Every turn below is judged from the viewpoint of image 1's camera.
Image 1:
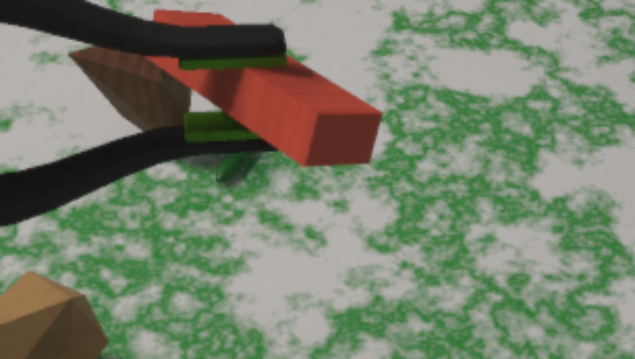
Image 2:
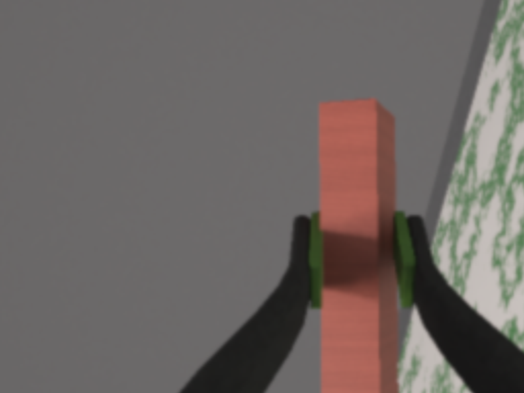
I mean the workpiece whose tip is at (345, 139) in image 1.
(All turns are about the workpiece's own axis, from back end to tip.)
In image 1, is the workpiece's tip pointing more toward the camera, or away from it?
Toward
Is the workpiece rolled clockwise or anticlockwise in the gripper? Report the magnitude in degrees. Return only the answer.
Clockwise, 17 deg
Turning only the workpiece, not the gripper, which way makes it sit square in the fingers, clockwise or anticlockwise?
Anticlockwise
